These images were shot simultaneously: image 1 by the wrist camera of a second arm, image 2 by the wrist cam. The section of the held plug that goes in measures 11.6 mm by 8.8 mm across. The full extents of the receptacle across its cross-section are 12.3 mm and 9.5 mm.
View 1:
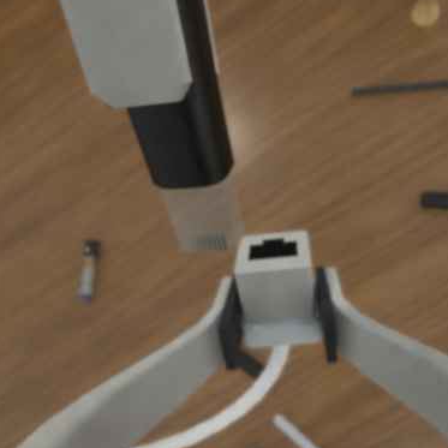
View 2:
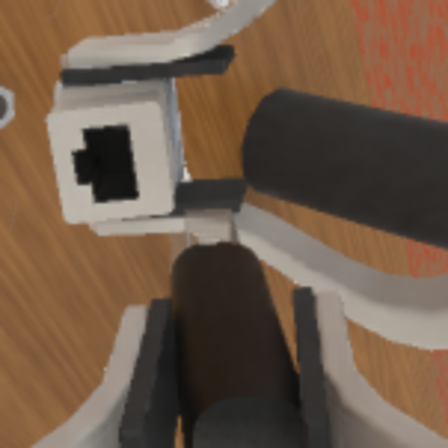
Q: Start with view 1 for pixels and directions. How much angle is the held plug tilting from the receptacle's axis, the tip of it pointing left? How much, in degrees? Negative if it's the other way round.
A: -1
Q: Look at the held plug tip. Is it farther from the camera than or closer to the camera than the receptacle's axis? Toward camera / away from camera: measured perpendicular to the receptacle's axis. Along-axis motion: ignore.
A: closer
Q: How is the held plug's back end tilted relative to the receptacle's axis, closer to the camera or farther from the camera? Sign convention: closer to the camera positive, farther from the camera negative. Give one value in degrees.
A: 4
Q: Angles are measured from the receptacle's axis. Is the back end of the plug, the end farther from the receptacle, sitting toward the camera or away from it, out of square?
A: Toward the camera
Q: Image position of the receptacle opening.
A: (273, 250)
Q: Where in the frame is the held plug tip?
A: (214, 242)
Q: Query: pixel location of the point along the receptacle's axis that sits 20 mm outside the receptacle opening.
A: (262, 174)
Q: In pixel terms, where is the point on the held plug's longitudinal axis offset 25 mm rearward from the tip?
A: (179, 116)
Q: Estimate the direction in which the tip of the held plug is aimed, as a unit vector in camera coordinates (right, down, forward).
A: [0.12, 0.79, 0.60]
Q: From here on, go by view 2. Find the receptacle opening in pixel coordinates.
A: (111, 164)
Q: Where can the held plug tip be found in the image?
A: (207, 246)
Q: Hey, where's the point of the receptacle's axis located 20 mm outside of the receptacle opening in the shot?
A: (97, 208)
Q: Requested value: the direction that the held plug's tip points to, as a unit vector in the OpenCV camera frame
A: [-0.09, -0.38, 0.92]
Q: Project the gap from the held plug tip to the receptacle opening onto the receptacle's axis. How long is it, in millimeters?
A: 11.7 mm
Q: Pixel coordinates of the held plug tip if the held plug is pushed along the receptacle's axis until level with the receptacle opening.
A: (206, 218)
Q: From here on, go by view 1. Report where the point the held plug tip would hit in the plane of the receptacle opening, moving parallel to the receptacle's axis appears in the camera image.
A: (225, 287)
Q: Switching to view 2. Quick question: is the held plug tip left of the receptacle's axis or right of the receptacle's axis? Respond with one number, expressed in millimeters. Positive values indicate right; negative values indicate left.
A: 16.0
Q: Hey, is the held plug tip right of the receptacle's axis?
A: yes
